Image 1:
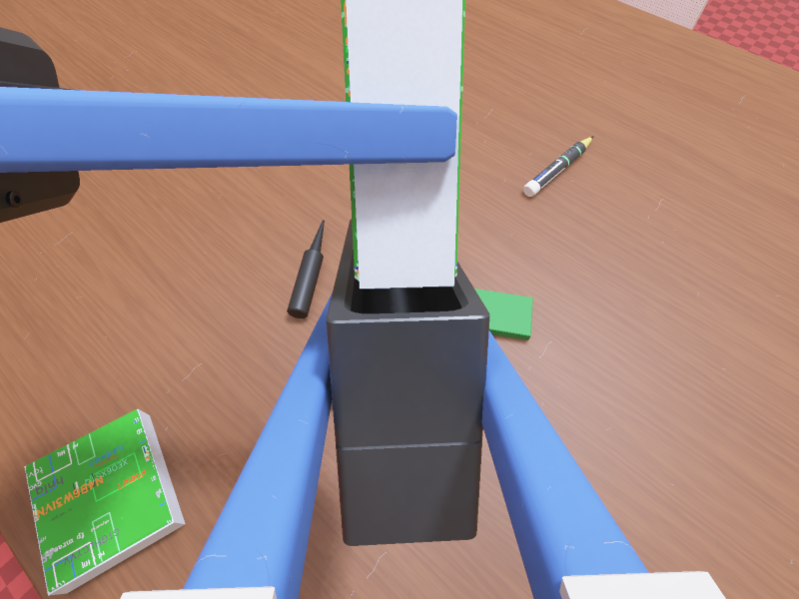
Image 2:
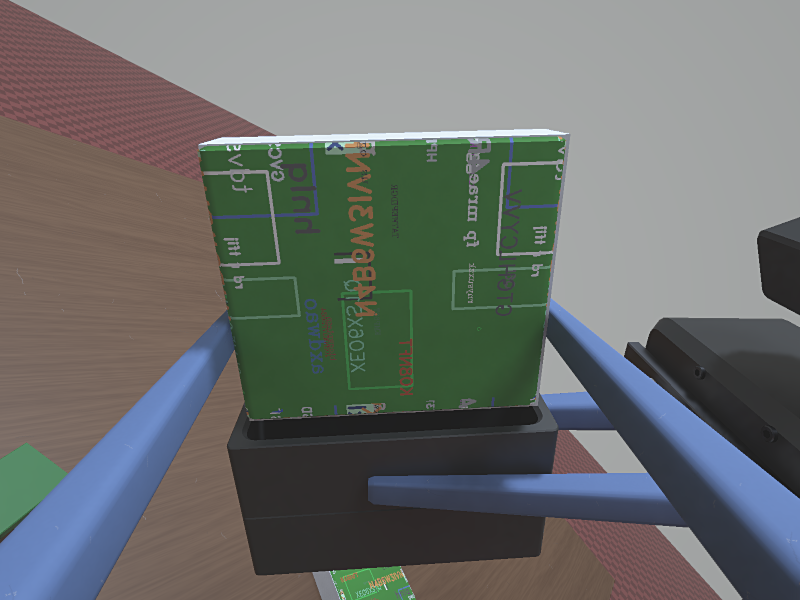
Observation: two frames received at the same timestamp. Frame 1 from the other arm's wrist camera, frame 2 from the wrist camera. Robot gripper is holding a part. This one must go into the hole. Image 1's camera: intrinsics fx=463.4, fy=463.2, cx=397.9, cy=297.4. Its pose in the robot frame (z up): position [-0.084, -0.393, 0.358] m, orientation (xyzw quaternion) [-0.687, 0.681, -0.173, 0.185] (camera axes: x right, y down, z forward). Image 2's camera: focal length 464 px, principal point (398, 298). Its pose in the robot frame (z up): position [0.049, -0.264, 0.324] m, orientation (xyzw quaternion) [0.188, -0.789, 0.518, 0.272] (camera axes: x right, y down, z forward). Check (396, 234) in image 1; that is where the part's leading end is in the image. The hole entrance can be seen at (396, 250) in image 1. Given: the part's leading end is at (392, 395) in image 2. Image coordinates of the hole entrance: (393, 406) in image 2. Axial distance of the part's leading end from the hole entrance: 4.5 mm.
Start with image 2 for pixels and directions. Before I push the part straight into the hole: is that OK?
Yes. It's lined up and straight, so push it straight in.
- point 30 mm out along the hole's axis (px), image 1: (394, 140)
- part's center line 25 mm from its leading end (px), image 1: (394, 142)
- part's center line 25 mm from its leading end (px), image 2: (390, 327)
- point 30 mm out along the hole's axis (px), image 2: (390, 325)
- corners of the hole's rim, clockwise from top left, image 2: (259, 394), (520, 380), (542, 421), (243, 438)
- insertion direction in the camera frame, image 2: [0.02, 0.91, 0.40]
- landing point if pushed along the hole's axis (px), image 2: (393, 406)
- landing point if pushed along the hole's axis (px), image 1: (396, 250)
